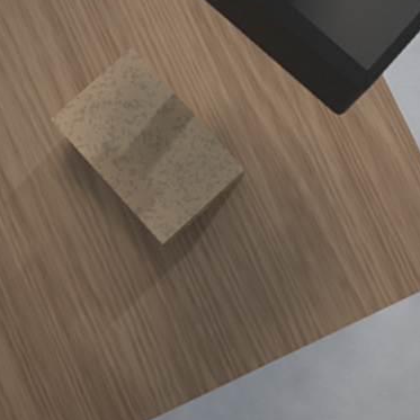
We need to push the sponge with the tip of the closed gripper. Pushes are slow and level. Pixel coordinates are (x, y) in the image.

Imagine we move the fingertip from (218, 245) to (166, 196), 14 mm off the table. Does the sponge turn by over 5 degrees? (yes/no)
yes
